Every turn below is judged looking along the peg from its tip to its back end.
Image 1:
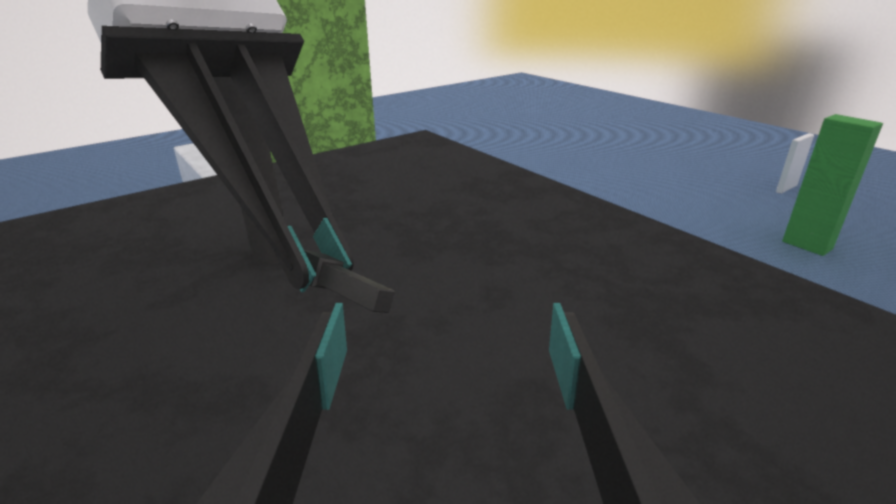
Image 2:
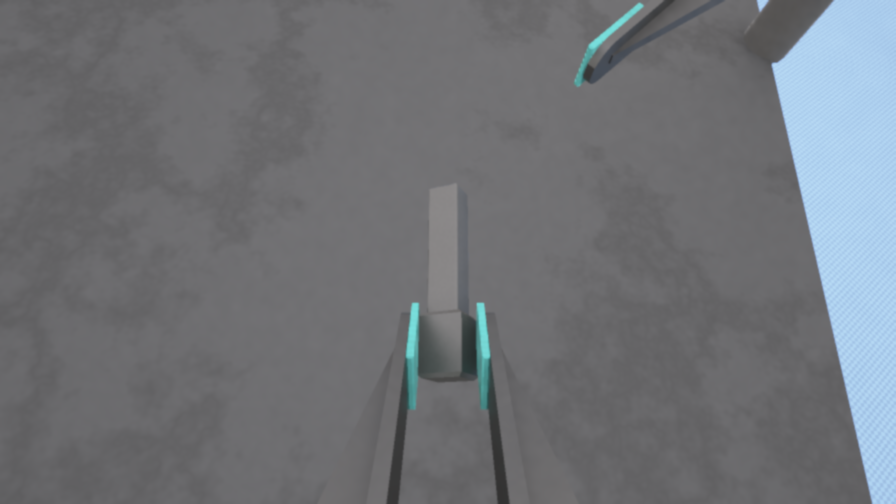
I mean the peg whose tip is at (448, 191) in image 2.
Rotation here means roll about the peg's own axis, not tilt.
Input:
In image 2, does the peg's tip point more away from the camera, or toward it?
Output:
Away

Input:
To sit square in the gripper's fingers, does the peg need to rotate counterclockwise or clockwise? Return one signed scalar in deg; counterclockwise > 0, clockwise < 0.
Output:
23.2
